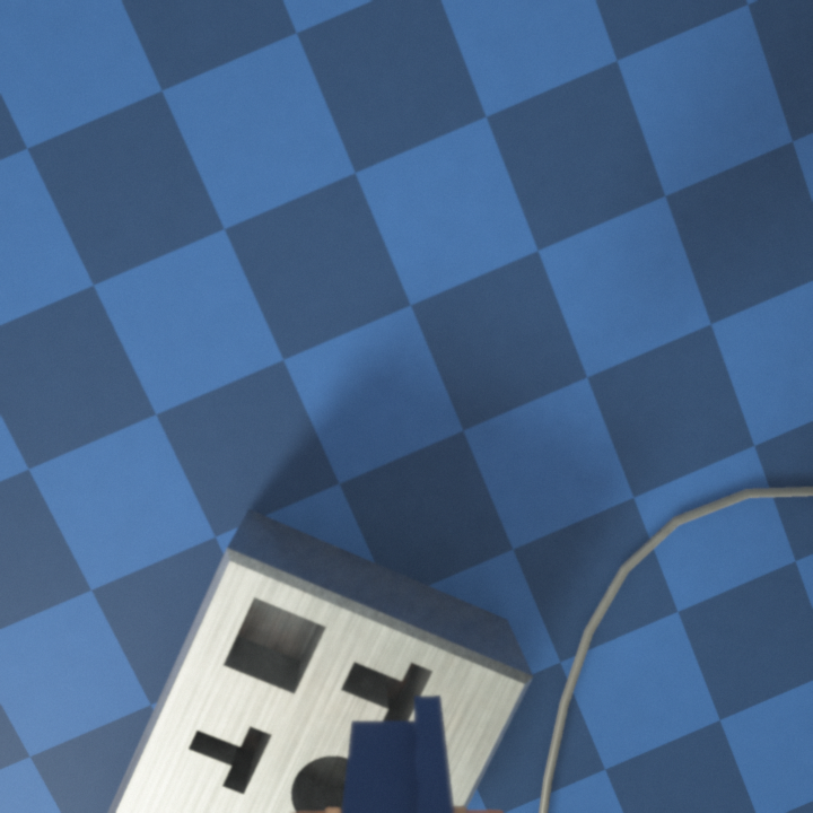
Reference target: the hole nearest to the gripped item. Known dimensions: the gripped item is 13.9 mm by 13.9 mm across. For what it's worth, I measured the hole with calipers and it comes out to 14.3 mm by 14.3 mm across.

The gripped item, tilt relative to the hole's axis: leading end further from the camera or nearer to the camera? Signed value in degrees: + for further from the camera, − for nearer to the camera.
1.1
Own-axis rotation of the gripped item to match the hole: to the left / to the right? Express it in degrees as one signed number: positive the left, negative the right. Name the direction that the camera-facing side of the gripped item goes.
-24.9
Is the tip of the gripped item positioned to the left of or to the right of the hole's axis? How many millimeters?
Right, 1.9 mm
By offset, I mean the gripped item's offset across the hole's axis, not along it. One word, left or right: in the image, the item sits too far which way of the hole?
right
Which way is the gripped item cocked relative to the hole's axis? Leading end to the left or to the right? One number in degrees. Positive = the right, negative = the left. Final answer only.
2.4
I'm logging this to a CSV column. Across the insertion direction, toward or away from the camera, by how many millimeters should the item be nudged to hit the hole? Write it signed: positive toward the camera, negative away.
-3.8
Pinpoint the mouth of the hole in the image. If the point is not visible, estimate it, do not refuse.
(382, 690)
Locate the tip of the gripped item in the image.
(396, 736)
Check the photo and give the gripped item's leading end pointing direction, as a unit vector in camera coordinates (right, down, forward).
[-0.01, -0.12, 0.99]
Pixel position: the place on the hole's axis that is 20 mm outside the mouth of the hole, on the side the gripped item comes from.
(385, 753)
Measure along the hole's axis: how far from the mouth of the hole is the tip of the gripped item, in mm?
21.5 mm
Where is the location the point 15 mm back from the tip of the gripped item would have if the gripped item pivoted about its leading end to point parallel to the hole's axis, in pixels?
(400, 798)
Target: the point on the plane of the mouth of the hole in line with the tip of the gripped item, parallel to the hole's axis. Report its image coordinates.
(391, 670)
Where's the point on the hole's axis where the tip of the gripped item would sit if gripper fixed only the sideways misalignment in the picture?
(385, 759)
